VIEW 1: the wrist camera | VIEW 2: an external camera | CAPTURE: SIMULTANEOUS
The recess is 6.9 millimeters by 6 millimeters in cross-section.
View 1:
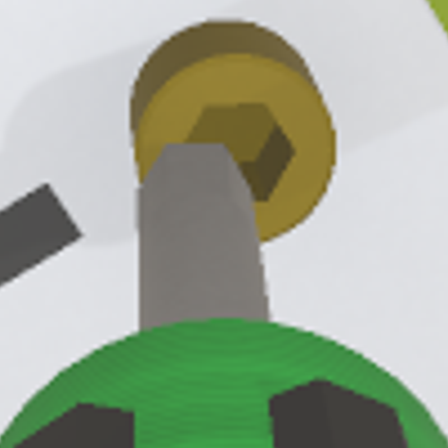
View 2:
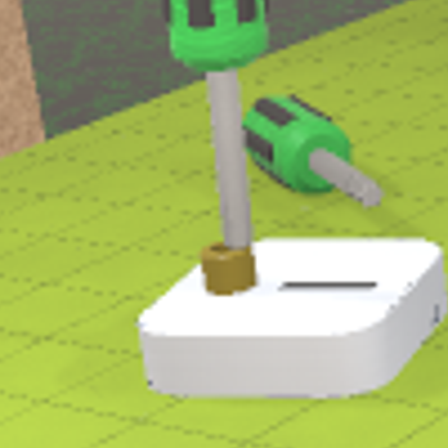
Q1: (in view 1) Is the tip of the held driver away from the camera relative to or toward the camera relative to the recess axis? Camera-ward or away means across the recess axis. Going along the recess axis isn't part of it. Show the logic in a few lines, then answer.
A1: View 1: tip at (194, 187), recess at (236, 154)
View 2: tip at (238, 245), recess at (225, 247)
Let g be the gap along the axis, d the offset away from view 1's camera, and s the offset to the right in view 1
s ≈ -2.8 mm
In view 1 it looks 1.2 mm out along the axis: 0.3 g + 0.95 d + 0.03 s = 1.2
In view 2 it looks 0.1 mm out along the axis: 0.96 g + 0.22 d + 0.2 s = 0.1
Solving: g = 0.4 mm, d = 1.2 mm
Answer: Away
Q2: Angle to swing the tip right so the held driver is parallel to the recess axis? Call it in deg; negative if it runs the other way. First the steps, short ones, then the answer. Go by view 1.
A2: Tip at (194, 187)
30 mm back along its center line: (211, 409)
If it were straight, that would be at (238, 390)
The difference has a component of 30.7 px left
At about 22.04 px/mm, that's 30.7 / 22.04 = 1.4 mm
Its tail end leans asin(1.4 / 30) = 3° that way, so its tip points right
Answer: -3
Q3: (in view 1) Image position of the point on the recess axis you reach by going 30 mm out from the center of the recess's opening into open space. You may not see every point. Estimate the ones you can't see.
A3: (291, 347)
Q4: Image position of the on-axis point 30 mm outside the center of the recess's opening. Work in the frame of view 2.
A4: (205, 114)
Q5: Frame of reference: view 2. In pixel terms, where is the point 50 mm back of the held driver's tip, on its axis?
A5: (216, 17)
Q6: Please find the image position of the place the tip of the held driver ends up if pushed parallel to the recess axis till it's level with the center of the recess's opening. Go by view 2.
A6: (239, 247)
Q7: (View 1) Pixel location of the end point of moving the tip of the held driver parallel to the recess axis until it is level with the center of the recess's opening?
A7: (193, 185)
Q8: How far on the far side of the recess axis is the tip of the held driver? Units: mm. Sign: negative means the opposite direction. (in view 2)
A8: -1.0
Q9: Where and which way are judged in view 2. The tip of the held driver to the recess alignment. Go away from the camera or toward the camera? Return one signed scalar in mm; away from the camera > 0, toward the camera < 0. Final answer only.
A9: 1.0
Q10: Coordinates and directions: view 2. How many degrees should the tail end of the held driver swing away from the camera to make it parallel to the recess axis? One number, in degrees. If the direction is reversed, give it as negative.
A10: 1
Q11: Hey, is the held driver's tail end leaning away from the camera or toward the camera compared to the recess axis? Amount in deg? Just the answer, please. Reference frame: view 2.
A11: Toward, 1 deg
